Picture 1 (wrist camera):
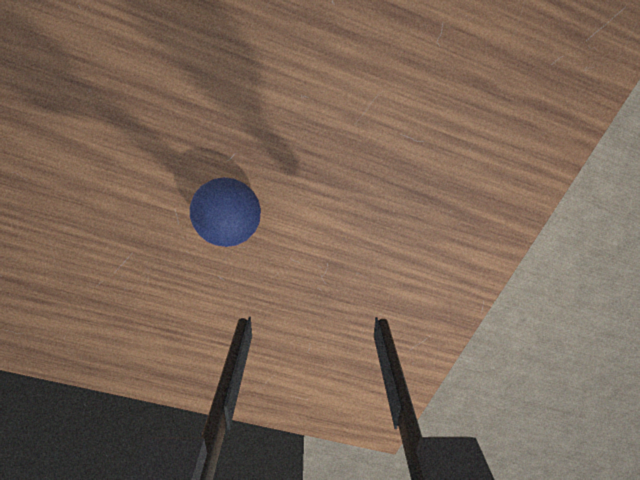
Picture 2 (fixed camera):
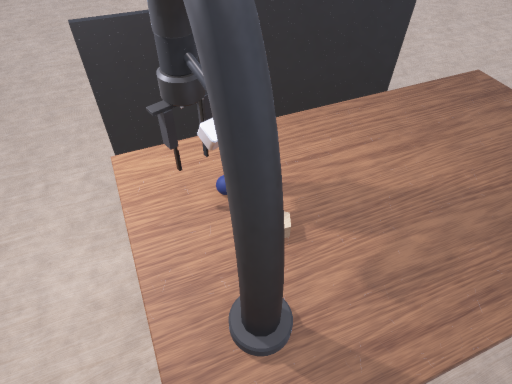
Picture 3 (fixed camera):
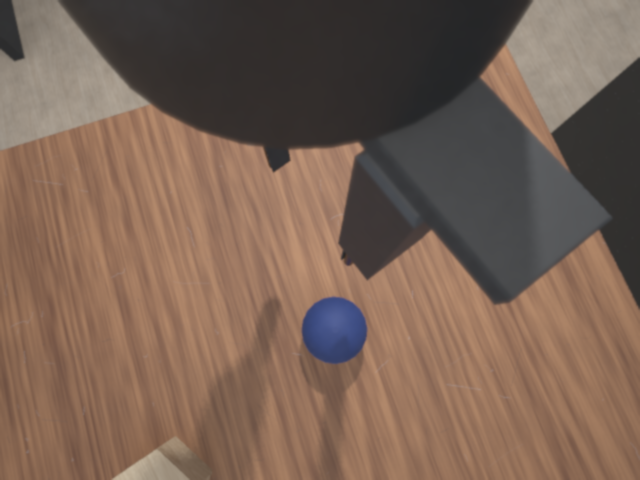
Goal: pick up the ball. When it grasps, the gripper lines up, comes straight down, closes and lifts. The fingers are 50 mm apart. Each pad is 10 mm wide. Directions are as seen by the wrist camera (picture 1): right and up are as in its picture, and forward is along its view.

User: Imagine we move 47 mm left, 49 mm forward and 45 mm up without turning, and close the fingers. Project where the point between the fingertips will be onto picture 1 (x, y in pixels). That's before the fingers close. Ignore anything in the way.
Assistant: [228, 221]

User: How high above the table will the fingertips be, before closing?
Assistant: 23 mm

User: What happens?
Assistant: It's held firmly, and lifts cleanly.
